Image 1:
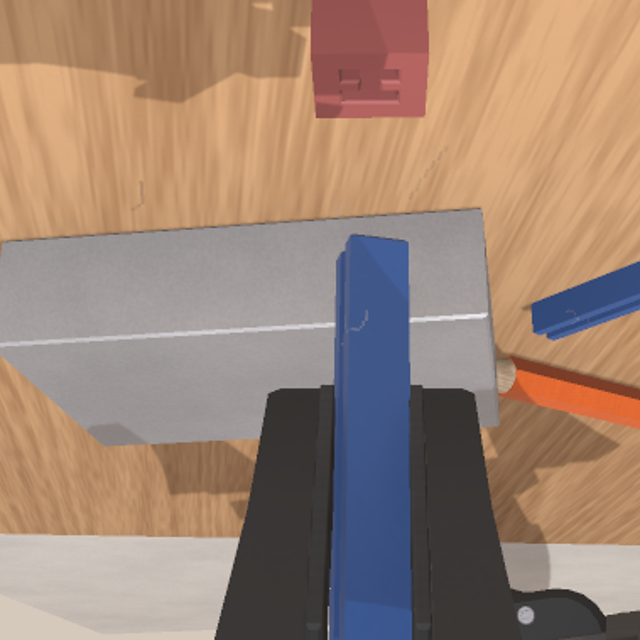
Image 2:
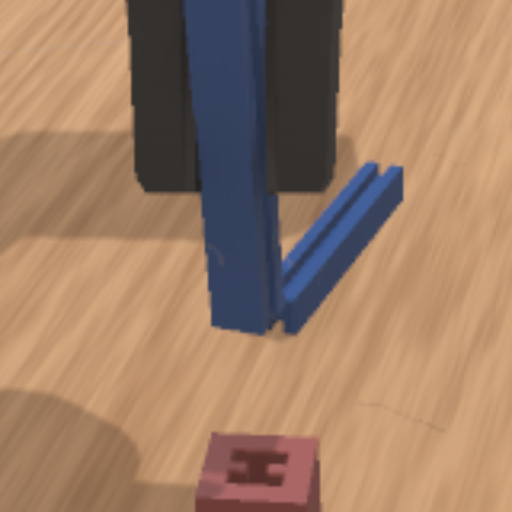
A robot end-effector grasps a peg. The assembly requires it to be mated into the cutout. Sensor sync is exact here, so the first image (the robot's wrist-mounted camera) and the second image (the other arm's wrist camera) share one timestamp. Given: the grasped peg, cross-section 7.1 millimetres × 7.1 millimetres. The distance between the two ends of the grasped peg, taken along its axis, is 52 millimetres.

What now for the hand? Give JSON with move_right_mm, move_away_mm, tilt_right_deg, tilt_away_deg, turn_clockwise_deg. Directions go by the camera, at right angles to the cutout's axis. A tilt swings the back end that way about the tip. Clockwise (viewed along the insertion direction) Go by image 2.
{"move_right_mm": 0.0, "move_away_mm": -0.1, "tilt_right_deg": 1, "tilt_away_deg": 0, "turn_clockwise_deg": -15}
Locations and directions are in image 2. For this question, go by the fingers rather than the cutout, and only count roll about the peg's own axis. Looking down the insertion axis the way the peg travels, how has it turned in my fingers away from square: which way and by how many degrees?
Clockwise, 15 degrees
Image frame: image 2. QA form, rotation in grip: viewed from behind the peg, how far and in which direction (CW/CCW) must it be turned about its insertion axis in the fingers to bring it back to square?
15° CCW
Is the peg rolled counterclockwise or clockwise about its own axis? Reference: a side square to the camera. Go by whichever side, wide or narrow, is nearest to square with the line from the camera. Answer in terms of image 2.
clockwise
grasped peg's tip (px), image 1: [371, 247]
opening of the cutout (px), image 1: [370, 86]
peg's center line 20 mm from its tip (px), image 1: [371, 406]
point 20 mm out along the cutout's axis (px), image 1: [371, 223]
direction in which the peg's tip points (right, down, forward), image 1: [0.00, -0.89, 0.45]
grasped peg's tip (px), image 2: [248, 319]
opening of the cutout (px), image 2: [257, 467]
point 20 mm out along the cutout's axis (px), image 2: [250, 341]
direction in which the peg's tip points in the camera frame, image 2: [0.11, 0.86, 0.49]
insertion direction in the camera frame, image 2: [0.09, 0.86, 0.50]
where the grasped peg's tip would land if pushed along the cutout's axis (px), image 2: [257, 466]
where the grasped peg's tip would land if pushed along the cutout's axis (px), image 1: [370, 86]
